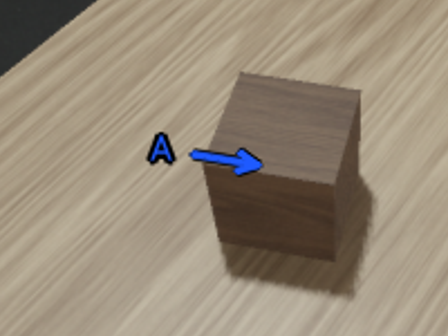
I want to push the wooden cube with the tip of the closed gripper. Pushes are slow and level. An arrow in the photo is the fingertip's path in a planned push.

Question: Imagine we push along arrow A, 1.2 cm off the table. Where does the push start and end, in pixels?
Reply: From (194, 154) to (257, 164)

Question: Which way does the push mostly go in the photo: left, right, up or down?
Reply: right

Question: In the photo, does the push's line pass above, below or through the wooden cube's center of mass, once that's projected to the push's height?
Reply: Above it

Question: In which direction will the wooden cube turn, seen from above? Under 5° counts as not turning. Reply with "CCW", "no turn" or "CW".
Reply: CW
